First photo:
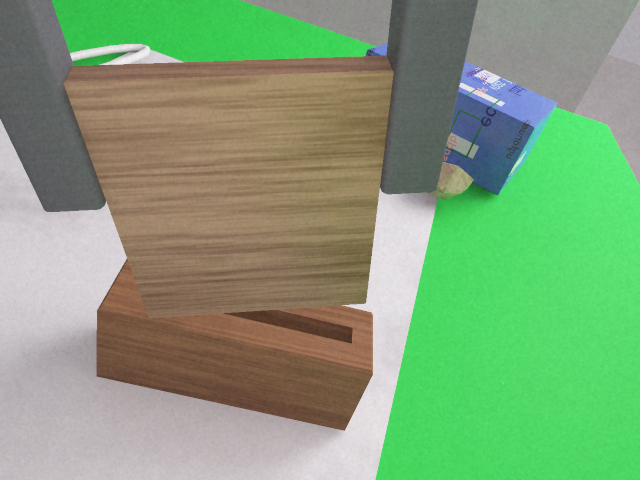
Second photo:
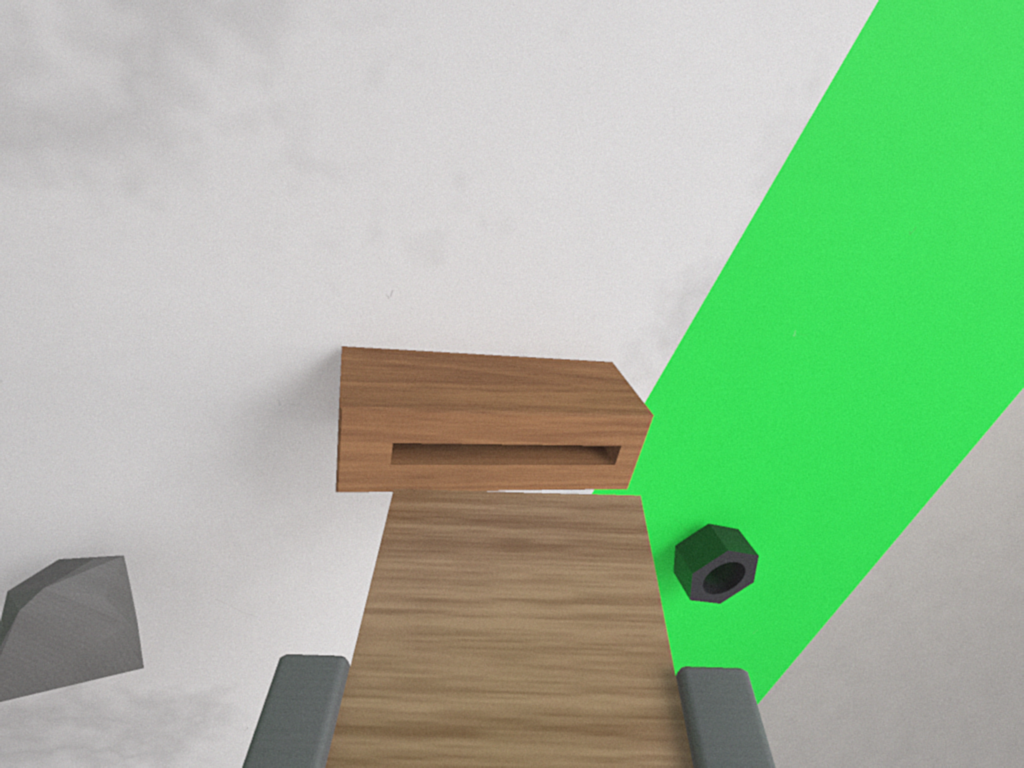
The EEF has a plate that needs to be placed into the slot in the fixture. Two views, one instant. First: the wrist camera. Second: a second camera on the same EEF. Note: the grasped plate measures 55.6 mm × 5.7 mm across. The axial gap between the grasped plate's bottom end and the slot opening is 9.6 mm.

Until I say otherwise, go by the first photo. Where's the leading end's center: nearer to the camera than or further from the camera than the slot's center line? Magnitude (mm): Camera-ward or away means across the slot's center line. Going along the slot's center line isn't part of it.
5.5 mm nearer
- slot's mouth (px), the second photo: (511, 454)
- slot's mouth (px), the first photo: (256, 312)
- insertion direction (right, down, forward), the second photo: [-0.23, -0.51, 0.83]
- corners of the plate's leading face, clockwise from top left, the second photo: (393, 488), (640, 494), (637, 511), (396, 504)
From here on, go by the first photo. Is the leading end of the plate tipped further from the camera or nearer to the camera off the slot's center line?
further
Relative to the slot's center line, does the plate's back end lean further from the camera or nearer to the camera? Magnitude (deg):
9.6 degrees nearer
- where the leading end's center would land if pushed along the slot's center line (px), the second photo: (507, 472)
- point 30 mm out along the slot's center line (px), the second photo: (546, 549)
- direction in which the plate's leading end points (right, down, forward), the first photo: [-0.01, 0.69, 0.72]
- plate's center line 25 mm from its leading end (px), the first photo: (251, 235)
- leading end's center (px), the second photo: (516, 499)
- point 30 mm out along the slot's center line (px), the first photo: (277, 229)
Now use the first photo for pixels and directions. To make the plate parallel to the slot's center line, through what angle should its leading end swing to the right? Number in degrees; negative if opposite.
-12.8
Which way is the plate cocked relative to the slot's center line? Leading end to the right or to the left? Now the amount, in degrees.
12.8 degrees right
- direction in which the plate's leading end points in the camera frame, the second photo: [0.03, -0.62, 0.79]
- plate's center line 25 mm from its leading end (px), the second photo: (514, 599)
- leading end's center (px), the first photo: (258, 302)
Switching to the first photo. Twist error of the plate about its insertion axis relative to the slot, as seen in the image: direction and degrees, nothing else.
counterclockwise 10.8°
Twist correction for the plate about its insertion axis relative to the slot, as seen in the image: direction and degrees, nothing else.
clockwise 10.8°
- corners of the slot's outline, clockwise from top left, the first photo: (159, 282), (352, 327), (351, 343), (152, 296)
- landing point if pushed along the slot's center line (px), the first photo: (252, 327)
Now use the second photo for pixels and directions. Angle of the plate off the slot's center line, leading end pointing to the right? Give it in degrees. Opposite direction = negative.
15.7
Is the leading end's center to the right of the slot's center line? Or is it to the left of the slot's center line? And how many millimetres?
2.4 mm left
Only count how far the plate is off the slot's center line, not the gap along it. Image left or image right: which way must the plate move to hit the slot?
Image right
